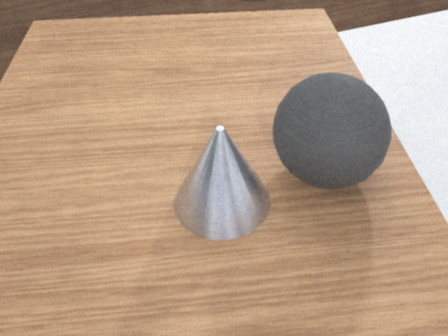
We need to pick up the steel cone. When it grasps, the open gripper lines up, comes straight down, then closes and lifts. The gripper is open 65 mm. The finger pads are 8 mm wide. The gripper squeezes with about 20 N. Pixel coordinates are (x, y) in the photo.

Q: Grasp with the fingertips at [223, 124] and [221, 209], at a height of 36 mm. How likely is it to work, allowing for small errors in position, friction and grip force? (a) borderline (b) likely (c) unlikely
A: a
